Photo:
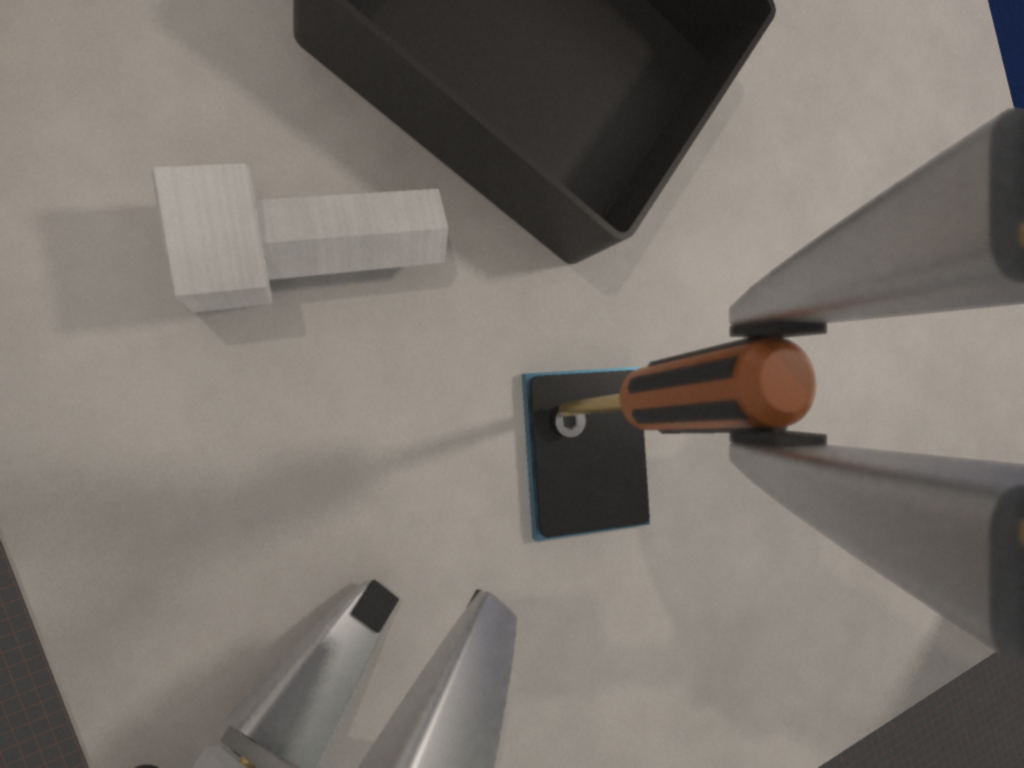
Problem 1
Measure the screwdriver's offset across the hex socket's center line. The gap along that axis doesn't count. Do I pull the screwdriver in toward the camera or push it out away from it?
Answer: Push it out away from the camera, 3.3 mm.

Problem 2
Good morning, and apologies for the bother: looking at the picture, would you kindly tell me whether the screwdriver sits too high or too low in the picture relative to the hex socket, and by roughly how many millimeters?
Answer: Too high, by 4.5 mm

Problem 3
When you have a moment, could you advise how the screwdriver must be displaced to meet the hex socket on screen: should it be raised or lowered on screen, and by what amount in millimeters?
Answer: Lowered, 4.5 mm

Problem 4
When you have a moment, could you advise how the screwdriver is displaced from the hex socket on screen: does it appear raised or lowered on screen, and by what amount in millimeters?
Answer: Raised, 4.5 mm

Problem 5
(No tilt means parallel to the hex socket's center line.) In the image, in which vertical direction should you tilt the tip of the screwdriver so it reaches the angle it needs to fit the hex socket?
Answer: Up

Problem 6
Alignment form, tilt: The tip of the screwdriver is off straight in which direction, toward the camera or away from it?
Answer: The tip is off straight by 4° away from the camera.
